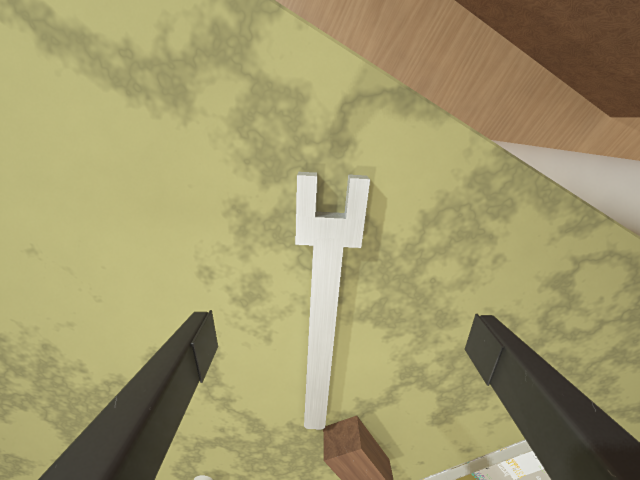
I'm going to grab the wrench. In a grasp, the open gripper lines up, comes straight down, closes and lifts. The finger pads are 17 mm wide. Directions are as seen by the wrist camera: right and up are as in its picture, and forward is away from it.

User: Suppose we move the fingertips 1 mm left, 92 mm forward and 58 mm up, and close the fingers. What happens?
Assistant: It swings in the fingers, since they grip too far from its center of mass.

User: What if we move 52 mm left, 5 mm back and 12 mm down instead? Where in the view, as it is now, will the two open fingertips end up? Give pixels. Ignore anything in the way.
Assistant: (59, 367) and (328, 370)

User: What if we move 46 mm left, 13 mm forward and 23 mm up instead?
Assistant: (115, 262) and (341, 265)
